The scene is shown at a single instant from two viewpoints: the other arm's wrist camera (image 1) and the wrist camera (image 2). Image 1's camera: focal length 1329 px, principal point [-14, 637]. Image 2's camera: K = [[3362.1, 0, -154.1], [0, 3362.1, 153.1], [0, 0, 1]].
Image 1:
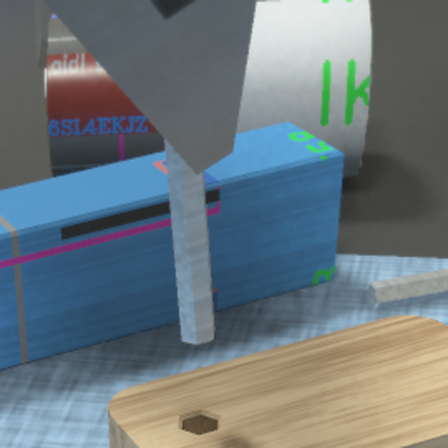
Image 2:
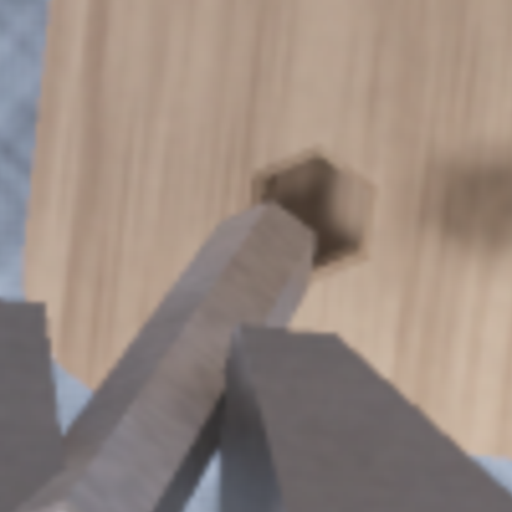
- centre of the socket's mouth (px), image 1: [200, 422]
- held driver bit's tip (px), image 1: [198, 337]
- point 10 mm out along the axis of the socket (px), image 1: [201, 359]
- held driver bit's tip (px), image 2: [265, 252]
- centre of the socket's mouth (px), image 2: [311, 215]
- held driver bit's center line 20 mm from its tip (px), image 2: [195, 361]
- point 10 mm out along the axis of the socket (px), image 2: [287, 241]
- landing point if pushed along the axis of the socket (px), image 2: [299, 217]
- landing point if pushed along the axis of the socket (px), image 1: [197, 420]
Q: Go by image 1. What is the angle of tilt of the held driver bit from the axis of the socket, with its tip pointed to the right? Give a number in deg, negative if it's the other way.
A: +5
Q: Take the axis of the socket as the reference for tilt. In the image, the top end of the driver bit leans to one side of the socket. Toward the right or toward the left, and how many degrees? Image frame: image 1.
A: Toward the left, 5°
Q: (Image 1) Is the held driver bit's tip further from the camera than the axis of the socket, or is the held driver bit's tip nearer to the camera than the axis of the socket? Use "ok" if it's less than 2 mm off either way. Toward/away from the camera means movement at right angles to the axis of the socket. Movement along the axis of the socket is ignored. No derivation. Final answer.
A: ok
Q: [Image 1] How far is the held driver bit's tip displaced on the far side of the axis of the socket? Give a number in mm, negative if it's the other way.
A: 0
